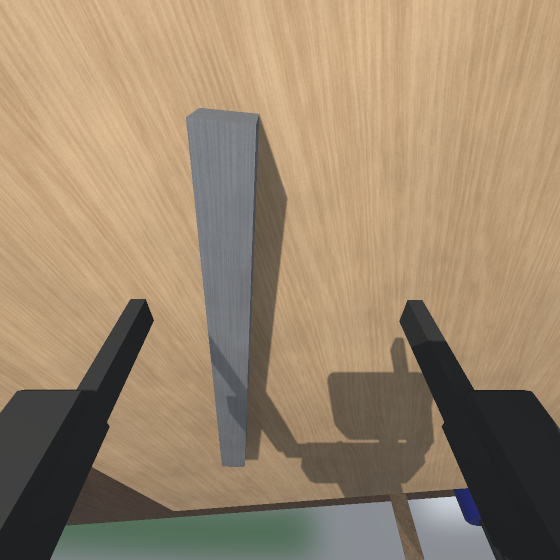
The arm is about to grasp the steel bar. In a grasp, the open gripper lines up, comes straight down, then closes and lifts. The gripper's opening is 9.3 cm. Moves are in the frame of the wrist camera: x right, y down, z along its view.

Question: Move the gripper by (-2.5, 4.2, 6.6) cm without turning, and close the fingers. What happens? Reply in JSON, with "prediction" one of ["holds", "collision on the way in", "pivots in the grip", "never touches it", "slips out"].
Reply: {"prediction": "holds"}

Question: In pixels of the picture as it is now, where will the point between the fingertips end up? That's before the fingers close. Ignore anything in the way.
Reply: (236, 366)

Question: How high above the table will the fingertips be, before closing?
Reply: 1.1 cm
